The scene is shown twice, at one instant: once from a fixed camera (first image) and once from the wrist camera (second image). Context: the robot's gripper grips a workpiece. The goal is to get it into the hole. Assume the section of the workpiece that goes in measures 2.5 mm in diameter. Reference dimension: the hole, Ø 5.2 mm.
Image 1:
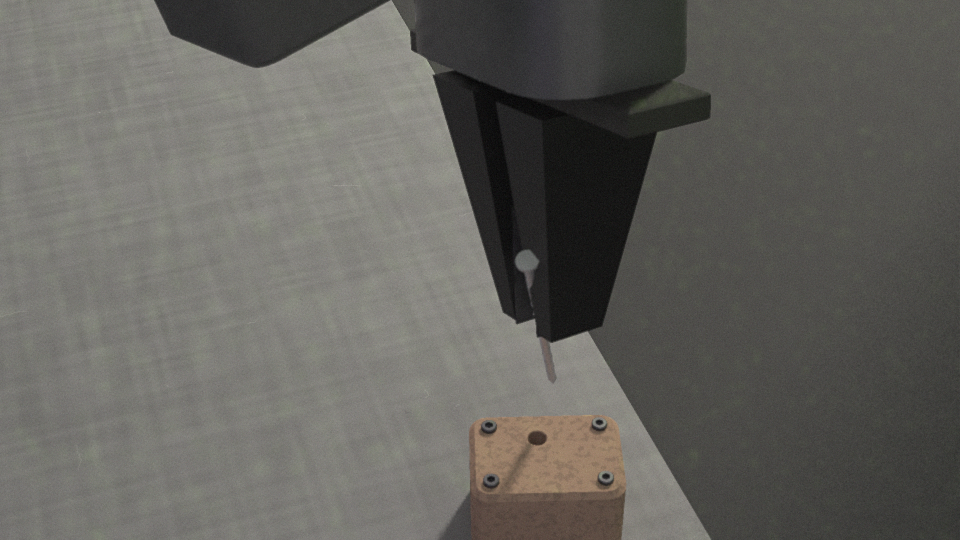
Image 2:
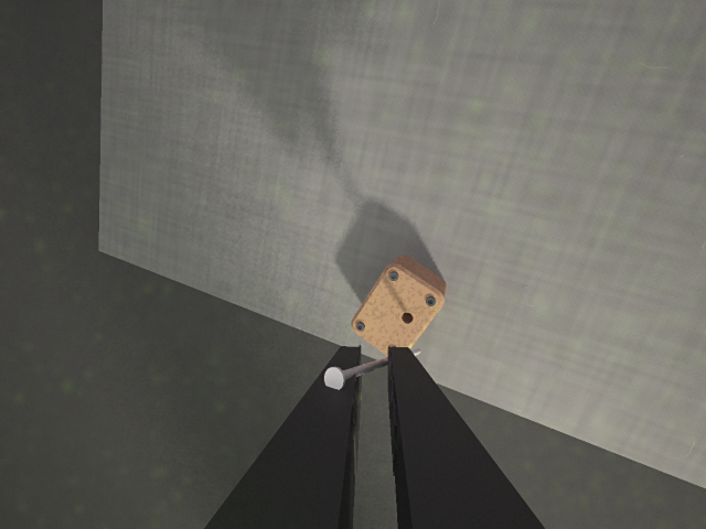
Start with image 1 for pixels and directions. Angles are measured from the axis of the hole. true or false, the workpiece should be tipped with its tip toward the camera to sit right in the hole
true
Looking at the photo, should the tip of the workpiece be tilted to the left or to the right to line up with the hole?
To the left.
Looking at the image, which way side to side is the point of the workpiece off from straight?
Right
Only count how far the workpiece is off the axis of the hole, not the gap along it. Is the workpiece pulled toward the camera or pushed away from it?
pushed
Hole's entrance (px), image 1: (537, 437)
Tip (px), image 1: (553, 383)
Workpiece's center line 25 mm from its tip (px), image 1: (544, 341)
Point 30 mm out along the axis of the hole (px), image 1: (539, 358)
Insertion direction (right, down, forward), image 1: [0.01, 0.76, 0.65]
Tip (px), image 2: (420, 350)
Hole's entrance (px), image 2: (407, 318)
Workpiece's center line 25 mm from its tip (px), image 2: (398, 357)
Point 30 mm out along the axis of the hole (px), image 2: (394, 345)
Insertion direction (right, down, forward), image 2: [0.32, -0.17, 0.93]
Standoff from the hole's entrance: 9.1 mm
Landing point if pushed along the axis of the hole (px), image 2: (423, 341)
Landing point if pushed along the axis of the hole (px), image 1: (552, 406)
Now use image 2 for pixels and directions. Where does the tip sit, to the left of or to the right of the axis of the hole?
Right
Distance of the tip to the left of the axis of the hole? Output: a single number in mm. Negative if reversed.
-10.2
